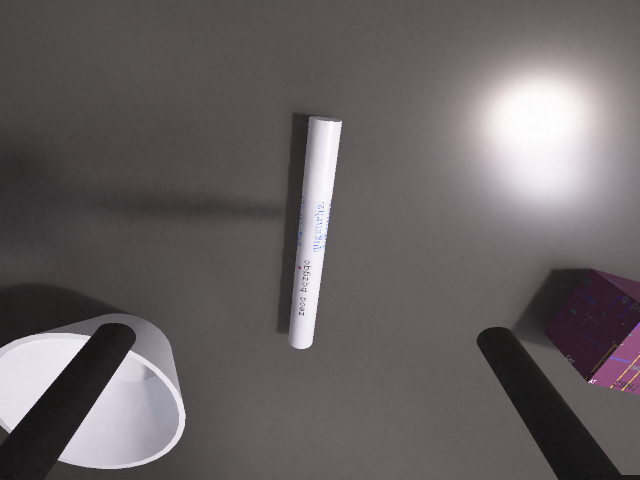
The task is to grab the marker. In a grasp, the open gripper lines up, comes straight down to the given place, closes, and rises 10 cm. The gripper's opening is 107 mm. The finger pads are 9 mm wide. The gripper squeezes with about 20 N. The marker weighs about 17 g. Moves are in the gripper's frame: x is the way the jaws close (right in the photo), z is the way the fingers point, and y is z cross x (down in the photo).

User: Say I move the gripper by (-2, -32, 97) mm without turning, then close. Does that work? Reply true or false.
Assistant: true

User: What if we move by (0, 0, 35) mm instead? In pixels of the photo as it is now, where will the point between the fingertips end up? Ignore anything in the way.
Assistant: (309, 276)

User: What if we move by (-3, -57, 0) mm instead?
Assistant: (301, 154)

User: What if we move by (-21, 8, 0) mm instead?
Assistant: (244, 353)

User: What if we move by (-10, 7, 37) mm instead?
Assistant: (285, 289)

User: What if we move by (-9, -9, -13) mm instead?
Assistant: (274, 342)

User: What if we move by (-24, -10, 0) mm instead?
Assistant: (229, 307)

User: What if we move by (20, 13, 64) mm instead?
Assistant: (350, 269)

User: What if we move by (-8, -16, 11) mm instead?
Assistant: (284, 273)
